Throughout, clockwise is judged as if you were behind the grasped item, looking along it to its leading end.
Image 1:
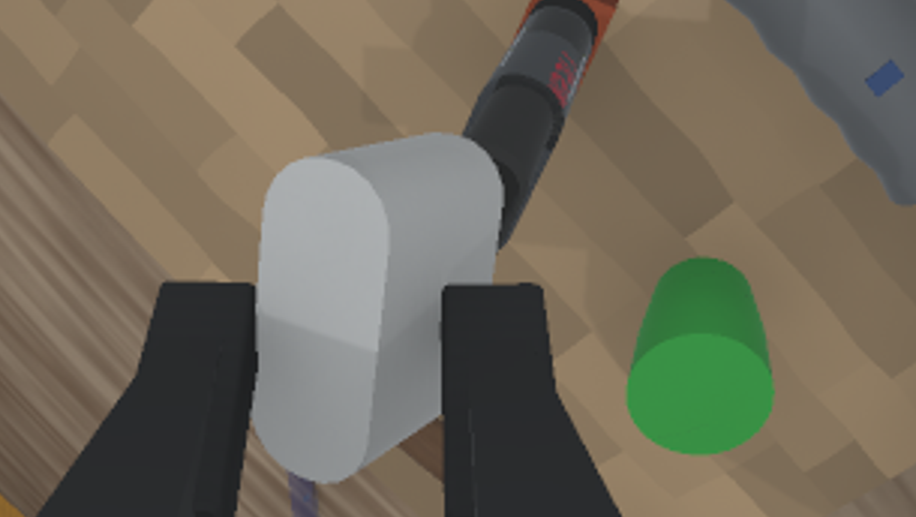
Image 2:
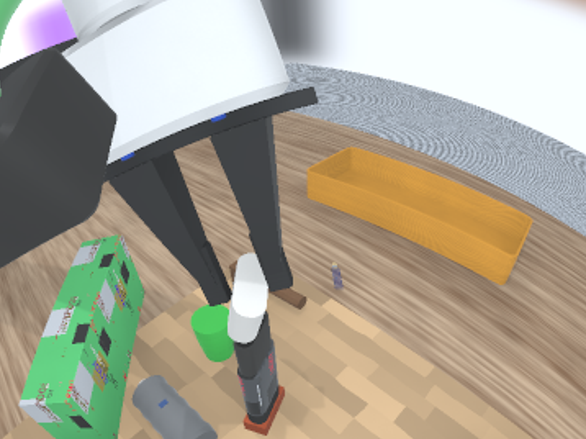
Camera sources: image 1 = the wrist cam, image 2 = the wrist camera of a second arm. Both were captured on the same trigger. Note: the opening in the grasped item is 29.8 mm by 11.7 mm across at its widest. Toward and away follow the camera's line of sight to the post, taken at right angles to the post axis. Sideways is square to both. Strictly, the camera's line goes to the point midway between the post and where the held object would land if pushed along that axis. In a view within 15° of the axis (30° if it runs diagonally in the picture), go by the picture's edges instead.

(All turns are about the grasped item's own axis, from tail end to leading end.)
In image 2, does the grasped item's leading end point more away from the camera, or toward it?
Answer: away

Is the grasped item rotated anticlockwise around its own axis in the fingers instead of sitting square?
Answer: no
